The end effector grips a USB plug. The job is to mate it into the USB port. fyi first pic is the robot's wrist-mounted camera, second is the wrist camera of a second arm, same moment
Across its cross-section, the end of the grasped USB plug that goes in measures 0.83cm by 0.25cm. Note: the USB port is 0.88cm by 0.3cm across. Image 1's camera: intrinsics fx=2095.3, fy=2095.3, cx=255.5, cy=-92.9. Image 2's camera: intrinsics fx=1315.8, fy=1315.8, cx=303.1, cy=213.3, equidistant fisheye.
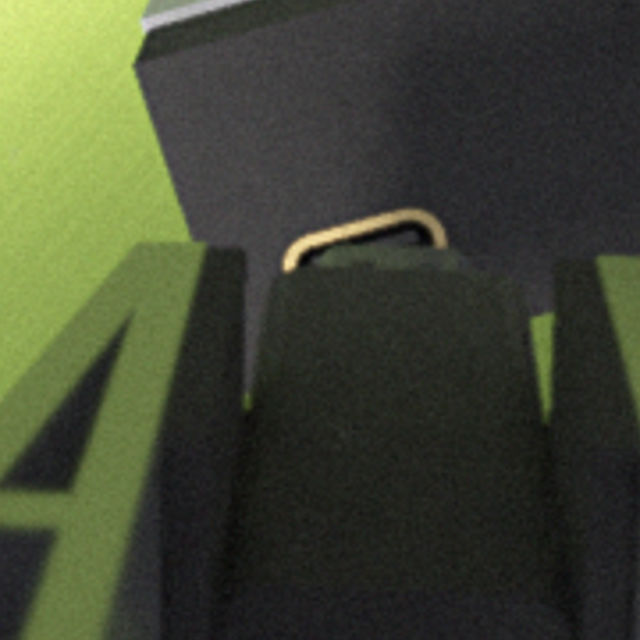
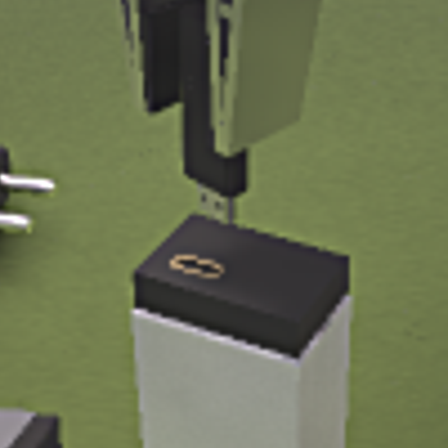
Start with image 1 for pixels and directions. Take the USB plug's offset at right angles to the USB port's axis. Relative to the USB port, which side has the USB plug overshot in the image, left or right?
Right
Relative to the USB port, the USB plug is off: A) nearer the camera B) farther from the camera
A
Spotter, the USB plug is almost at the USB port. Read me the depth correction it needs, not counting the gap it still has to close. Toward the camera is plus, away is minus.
-3.5 mm
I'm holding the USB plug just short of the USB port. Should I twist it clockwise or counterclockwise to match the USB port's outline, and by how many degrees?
Counterclockwise, 18 degrees.
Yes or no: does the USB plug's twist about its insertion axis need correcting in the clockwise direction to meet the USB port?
No
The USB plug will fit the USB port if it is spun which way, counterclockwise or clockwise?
counterclockwise
